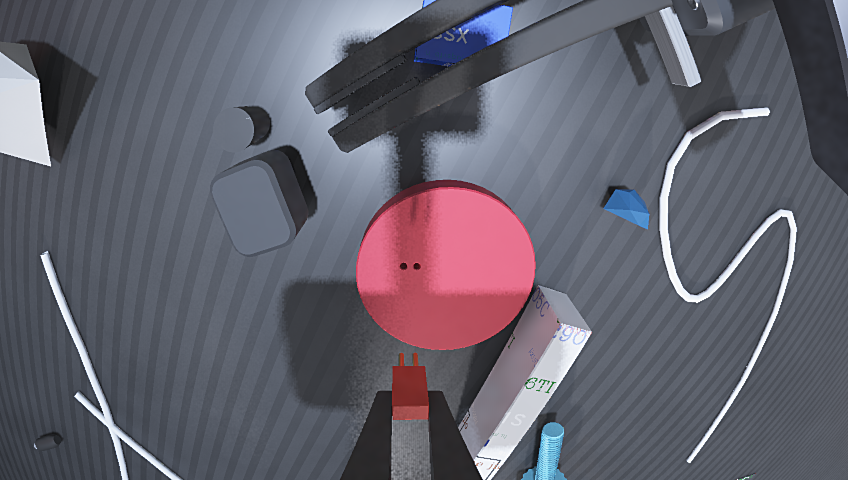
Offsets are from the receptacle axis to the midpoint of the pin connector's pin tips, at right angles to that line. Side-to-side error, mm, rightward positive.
-1.5 mm
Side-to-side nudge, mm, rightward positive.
1.5 mm
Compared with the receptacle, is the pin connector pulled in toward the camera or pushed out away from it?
Pushed out
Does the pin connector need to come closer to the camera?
Yes.
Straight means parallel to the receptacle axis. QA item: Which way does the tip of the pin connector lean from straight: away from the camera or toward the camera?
The tip leans 4° away from the camera.
